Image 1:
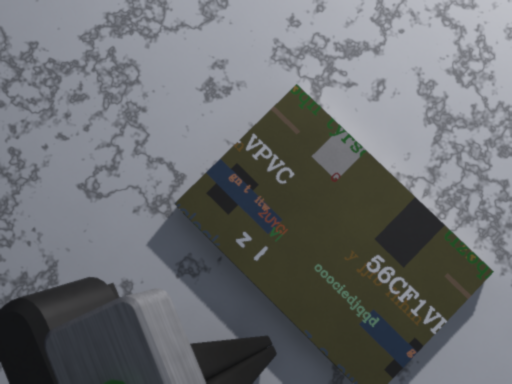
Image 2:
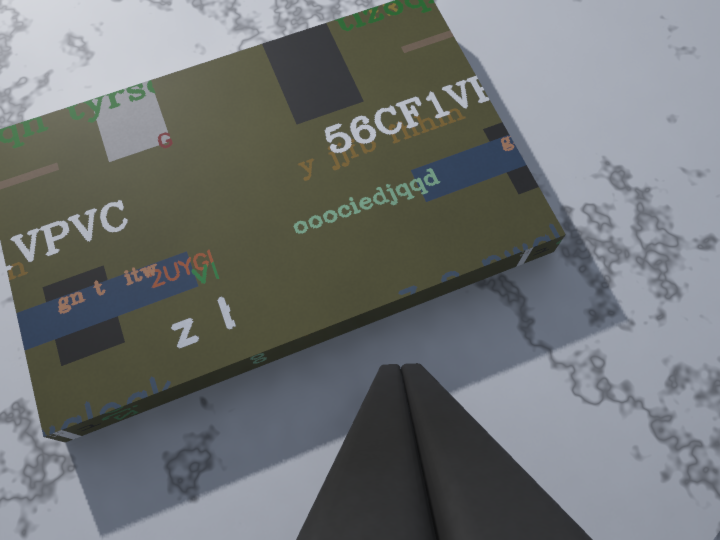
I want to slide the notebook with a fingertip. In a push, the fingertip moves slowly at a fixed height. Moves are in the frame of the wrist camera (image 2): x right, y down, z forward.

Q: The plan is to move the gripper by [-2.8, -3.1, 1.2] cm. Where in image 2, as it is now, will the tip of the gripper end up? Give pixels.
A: [301, 259]

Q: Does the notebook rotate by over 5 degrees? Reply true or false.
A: false
